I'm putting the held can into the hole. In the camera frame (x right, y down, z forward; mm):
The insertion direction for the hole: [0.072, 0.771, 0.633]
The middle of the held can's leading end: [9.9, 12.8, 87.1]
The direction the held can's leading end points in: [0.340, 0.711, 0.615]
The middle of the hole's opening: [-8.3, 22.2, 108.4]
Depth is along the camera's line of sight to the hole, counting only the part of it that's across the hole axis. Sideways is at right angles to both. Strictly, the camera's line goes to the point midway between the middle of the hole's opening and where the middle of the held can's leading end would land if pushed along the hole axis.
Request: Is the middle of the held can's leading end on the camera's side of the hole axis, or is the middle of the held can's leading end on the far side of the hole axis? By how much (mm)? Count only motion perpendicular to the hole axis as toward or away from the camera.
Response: Camera's side, 12 mm

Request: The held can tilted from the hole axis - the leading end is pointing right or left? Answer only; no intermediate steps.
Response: Right

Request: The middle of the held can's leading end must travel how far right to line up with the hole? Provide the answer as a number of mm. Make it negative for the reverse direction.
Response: -19
